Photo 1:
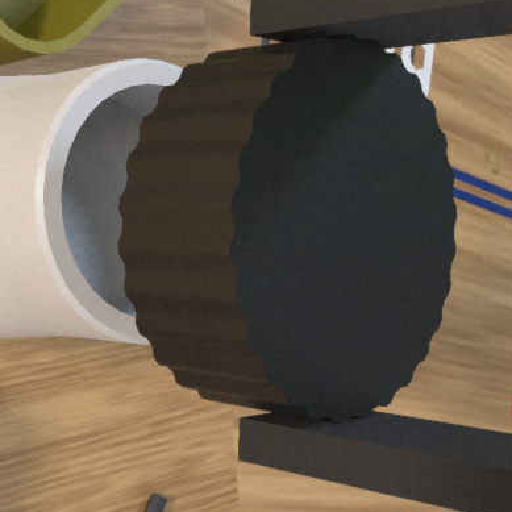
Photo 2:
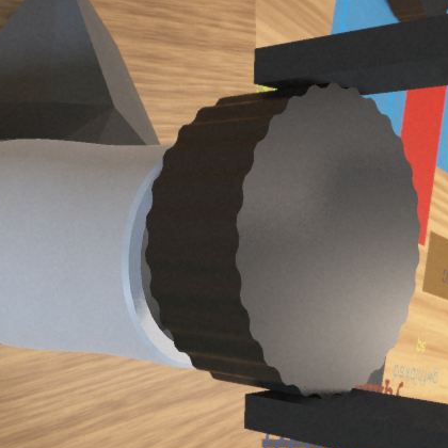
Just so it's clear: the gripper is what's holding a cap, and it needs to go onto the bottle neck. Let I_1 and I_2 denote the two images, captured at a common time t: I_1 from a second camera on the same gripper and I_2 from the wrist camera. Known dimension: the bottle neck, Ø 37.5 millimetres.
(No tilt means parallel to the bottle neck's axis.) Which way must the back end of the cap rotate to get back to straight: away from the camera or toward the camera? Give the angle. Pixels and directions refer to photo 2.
Away from the camera, 4.2°
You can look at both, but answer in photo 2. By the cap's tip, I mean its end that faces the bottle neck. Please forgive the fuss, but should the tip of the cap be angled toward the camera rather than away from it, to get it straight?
Yes
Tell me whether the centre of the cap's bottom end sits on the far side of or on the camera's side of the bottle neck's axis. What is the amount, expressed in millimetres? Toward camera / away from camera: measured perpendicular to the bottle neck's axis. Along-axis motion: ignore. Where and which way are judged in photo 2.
4.3 mm to the camera's side
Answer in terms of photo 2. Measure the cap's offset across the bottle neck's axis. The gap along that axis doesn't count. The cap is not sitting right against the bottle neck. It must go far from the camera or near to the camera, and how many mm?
Far from the camera, by 4.3 mm.
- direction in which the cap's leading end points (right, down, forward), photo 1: [-0.70, -0.04, 0.71]
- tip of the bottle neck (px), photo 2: [204, 257]
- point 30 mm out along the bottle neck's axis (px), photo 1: [335, 194]
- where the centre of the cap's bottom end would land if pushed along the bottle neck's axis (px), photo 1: [180, 228]
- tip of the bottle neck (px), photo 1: [157, 202]
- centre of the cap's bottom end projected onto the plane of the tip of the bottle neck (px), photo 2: [188, 236]
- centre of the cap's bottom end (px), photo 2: [250, 239]
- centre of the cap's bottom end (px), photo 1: [247, 227]
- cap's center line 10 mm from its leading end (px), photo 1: [312, 229]
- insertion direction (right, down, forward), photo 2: [-0.75, -0.07, 0.65]
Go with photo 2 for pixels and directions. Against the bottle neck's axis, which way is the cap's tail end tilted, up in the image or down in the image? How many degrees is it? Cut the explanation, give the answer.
1.4 deg up
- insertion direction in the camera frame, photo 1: [-0.65, -0.01, 0.76]
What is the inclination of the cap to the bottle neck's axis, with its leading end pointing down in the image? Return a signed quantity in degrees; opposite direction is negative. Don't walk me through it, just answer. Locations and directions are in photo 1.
-1.7
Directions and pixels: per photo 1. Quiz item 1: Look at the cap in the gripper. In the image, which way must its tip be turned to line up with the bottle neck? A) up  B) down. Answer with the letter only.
B
